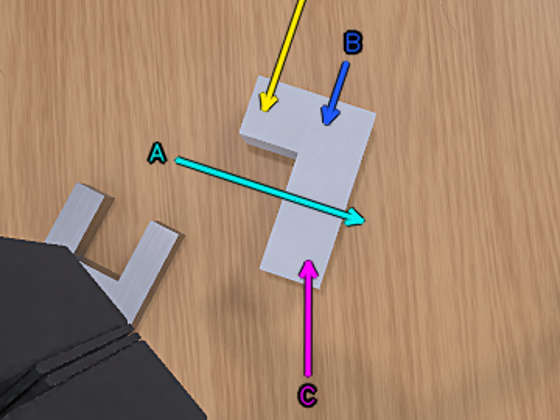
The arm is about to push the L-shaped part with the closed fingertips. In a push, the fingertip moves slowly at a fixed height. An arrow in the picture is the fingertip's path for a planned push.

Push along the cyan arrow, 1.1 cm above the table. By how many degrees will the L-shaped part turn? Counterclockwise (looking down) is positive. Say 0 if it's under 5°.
50
